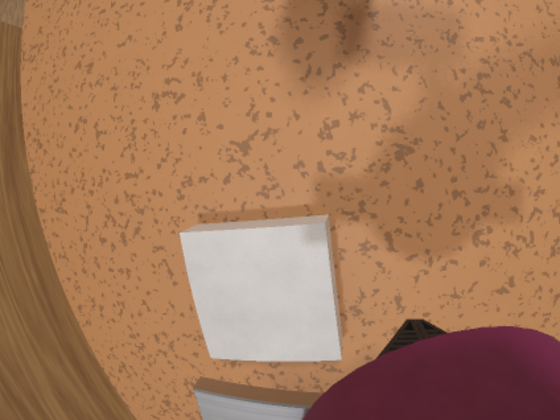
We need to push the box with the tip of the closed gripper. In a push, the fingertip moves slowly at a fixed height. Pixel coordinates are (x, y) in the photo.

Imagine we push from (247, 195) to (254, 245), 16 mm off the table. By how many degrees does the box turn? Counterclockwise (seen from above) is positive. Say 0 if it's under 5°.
0
